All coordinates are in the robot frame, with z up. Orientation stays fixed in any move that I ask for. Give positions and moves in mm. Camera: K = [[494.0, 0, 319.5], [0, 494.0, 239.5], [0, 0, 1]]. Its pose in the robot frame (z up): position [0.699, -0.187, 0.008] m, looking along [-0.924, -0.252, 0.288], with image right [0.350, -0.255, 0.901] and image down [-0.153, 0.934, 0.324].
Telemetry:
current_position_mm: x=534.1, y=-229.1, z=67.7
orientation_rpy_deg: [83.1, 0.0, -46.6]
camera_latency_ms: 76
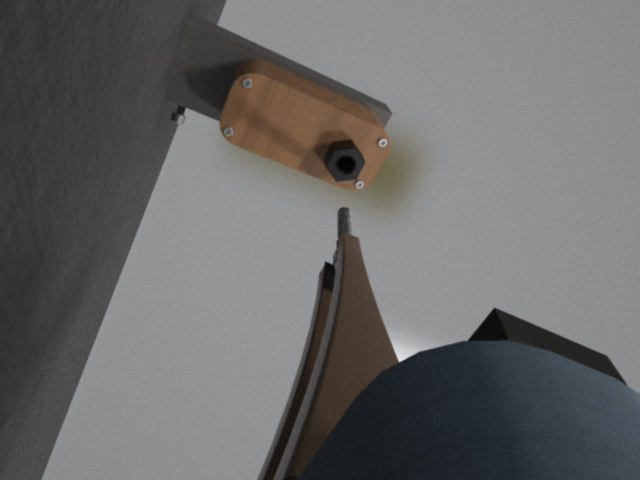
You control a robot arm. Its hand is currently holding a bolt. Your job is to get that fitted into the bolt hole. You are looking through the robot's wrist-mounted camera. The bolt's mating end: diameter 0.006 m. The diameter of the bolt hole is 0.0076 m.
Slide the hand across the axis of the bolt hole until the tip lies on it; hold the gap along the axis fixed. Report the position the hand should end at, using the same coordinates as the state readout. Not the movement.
x=542.4, y=-237.9, z=65.4
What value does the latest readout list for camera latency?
76 ms
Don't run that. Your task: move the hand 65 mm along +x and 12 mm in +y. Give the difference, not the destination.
x=65.0, y=12.0, z=0.0
